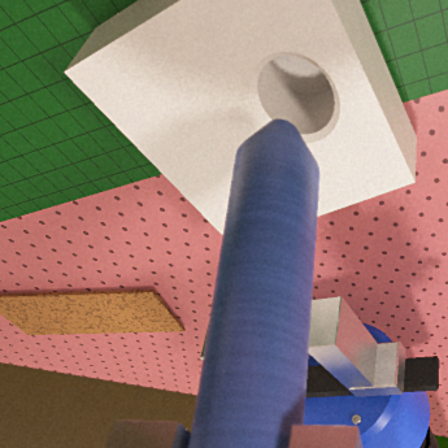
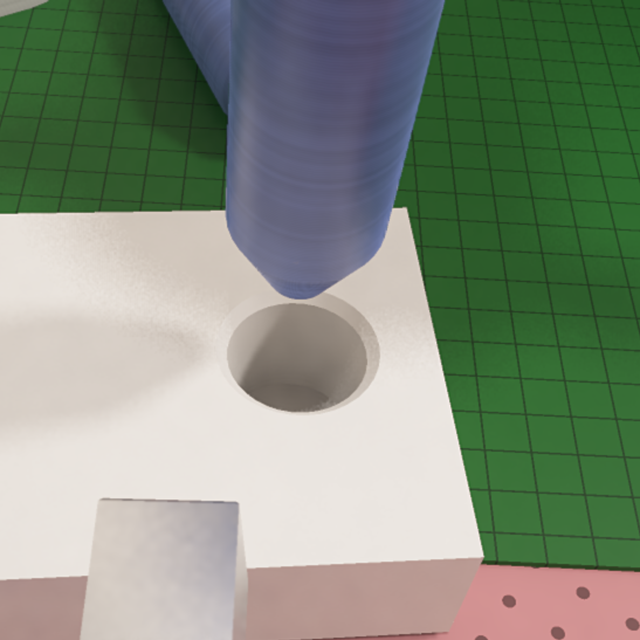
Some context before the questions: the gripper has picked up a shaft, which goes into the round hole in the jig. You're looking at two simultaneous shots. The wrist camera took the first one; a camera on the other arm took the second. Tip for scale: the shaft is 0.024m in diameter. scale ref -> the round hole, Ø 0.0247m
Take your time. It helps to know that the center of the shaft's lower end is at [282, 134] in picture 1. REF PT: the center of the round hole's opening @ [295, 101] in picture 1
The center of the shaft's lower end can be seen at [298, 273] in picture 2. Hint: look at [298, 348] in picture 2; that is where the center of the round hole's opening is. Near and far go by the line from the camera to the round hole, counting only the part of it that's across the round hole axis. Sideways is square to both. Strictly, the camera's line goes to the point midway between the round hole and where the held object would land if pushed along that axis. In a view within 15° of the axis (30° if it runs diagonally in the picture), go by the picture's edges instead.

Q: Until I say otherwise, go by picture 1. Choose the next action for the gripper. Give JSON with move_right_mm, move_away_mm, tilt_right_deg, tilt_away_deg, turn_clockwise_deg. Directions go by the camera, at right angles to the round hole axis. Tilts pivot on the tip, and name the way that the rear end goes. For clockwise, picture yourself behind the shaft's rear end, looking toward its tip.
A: {"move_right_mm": 1.3, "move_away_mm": -0.3, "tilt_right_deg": -6, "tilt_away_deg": -5, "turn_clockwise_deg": 0}
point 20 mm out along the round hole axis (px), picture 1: [285, 139]
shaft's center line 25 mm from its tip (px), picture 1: [275, 198]
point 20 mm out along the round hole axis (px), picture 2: [307, 267]
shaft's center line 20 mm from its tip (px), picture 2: [310, 189]
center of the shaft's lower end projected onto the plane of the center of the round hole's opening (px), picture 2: [291, 345]
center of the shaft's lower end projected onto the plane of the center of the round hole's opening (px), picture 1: [291, 100]

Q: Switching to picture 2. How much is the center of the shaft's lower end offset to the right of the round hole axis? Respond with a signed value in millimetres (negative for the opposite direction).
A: -1.2

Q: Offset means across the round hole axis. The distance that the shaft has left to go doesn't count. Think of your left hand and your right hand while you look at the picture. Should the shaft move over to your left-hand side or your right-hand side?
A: It should move over to the right-hand side.

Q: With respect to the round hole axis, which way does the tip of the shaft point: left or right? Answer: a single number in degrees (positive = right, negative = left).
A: -1.3

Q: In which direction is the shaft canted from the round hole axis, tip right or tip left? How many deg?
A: 1.3° left
